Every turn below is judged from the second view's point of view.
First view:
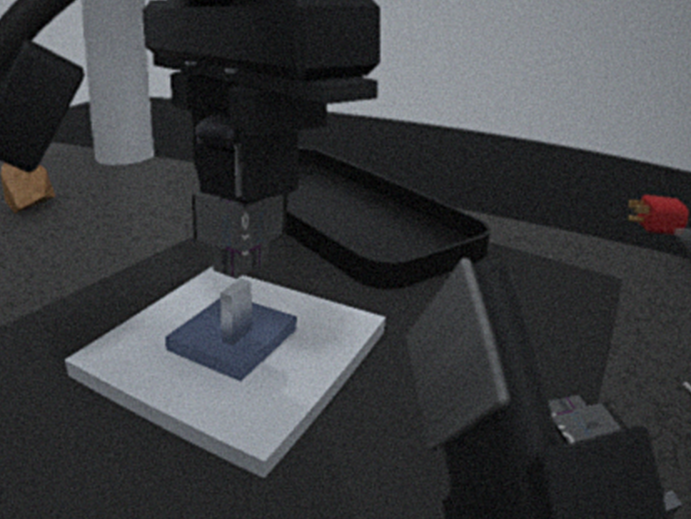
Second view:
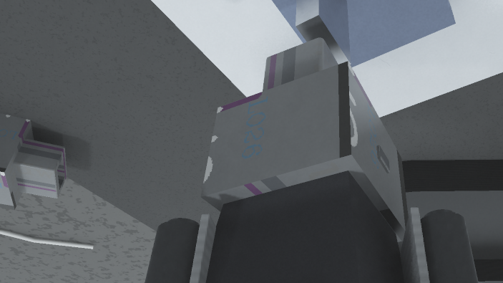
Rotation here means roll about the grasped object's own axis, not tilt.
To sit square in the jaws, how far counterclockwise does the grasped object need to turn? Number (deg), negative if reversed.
-23

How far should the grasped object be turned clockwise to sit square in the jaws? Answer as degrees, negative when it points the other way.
23
